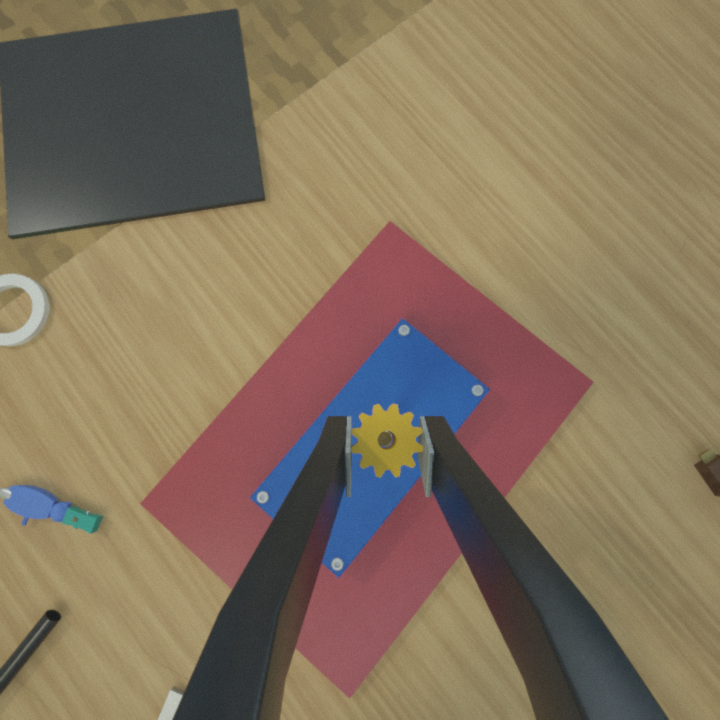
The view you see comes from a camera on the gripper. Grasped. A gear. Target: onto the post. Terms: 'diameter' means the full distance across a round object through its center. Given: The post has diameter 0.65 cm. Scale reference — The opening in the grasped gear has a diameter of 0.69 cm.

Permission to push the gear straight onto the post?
Yes. It's lined up and straight, so push it straight on.
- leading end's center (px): (384, 438)
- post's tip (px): (384, 438)
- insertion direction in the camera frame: [0.00, 0.14, 0.99]
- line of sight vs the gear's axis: 4 degrees
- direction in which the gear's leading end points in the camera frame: [0.00, 0.14, 0.99]

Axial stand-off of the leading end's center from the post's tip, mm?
Can't tell exactly when looking along the axis: roughly 0 to 13 mm. A look from the side would settle it.
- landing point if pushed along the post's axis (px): (384, 438)
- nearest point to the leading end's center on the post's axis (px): (384, 438)
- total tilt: 0 degrees
